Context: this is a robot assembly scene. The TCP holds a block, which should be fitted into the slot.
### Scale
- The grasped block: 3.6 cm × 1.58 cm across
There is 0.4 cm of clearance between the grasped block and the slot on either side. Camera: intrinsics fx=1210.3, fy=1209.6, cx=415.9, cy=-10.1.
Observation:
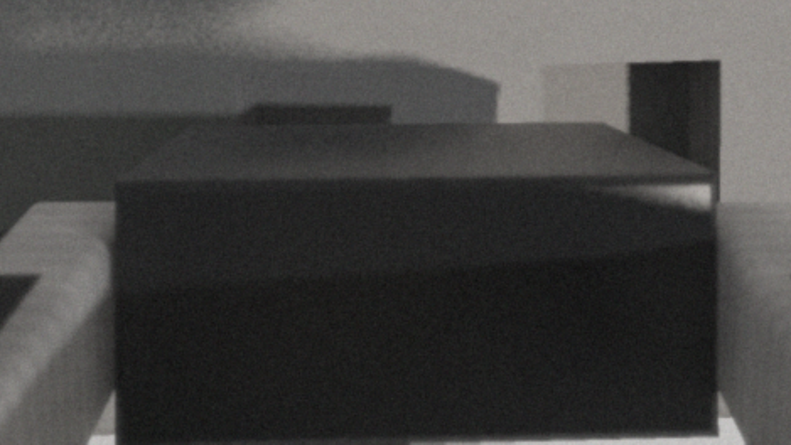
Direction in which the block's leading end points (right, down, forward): [-0.05, 0.02, 1.00]
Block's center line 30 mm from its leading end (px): (416, 293)
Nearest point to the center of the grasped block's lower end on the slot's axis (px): (483, 211)
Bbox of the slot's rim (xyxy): [234, 59, 721, 323]
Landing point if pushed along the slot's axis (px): (399, 195)

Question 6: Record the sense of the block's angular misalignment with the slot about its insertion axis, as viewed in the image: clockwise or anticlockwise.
clockwise

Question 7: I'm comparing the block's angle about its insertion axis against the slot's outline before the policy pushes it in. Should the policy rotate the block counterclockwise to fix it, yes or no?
Yes.

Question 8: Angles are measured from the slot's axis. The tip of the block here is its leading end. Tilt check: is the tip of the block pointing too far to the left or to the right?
left

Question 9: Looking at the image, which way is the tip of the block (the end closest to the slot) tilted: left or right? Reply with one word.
left
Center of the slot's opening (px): (480, 193)

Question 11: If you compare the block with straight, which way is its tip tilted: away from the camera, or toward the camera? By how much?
Away from the camera, 10 degrees

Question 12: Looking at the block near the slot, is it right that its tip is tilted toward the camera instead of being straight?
No
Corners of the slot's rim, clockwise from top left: (234, 74), (721, 59), (719, 309), (248, 323)

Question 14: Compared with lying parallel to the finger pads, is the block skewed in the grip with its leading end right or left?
Left
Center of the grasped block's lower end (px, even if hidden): (398, 213)
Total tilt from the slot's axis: 11°
